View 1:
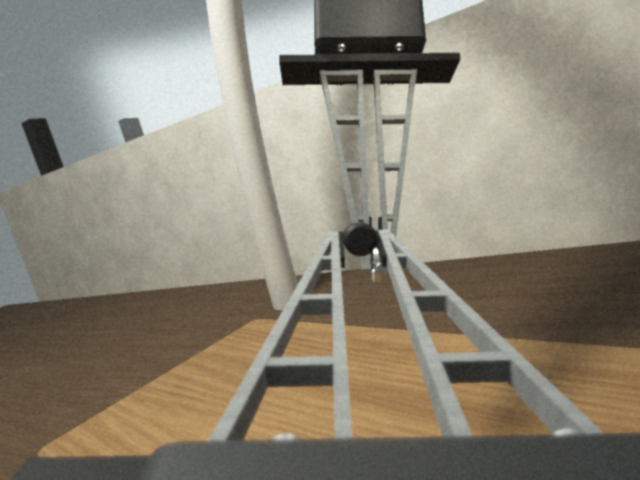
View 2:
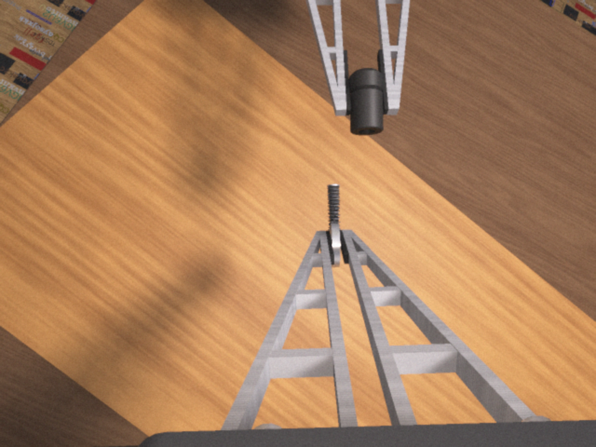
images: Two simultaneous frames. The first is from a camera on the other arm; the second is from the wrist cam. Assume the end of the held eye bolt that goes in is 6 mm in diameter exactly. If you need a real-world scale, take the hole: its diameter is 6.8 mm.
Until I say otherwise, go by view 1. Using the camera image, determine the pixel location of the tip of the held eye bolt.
(381, 268)
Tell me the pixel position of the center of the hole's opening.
(357, 237)
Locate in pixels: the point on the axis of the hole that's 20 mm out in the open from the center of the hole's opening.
(354, 236)
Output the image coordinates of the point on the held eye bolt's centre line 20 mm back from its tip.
(377, 264)
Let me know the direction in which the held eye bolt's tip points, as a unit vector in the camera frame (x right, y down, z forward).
[-0.03, 0.04, -1.00]
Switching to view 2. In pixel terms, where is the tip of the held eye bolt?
(333, 184)
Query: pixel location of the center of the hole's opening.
(366, 131)
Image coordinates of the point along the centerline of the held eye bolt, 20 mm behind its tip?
(334, 229)
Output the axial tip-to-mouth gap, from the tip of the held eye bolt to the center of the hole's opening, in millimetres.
19.4
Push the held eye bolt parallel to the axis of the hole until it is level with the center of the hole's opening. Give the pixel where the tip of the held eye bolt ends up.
(332, 141)
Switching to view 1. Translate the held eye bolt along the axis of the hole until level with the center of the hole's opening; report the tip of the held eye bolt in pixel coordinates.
(387, 273)
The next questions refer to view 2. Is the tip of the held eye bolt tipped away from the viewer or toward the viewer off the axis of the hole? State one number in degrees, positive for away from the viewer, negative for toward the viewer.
0
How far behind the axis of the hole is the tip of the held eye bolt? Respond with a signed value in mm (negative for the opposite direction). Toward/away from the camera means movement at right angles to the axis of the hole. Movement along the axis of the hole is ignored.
+14.6
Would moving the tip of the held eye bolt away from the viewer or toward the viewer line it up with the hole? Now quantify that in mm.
14.6 mm toward
